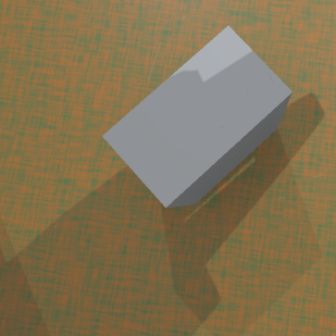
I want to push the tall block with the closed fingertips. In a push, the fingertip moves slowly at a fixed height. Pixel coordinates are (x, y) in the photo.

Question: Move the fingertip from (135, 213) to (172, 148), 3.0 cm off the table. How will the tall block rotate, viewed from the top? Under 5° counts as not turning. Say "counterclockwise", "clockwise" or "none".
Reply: clockwise
